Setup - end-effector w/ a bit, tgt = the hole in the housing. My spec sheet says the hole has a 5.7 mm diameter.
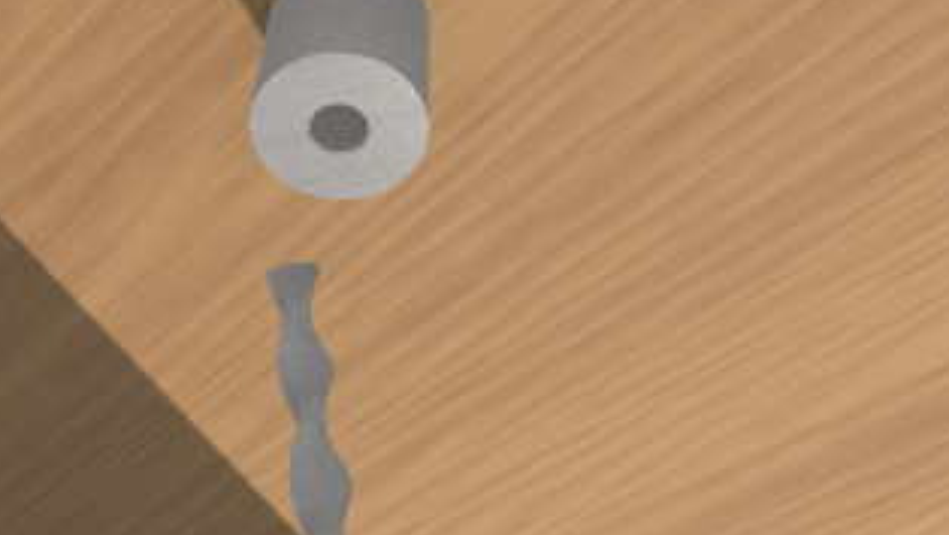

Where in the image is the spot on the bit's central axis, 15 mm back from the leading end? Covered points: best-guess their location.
[308, 388]
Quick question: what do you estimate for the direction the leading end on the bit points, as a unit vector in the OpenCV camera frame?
[-0.08, -0.69, 0.72]
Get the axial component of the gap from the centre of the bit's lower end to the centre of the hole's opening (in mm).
11.5
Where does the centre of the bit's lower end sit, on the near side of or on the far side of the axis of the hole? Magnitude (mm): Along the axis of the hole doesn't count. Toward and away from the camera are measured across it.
8.7 mm to the far side
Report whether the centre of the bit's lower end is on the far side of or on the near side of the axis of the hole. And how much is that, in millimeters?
8.7 mm to the far side
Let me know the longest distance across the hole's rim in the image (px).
58
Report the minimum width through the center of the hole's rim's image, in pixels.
47
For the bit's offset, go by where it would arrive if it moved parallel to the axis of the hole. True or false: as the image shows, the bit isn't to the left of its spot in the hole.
False
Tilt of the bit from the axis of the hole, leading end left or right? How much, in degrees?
10° left
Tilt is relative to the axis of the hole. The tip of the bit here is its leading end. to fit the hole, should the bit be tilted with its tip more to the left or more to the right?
right
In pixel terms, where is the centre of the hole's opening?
[338, 129]
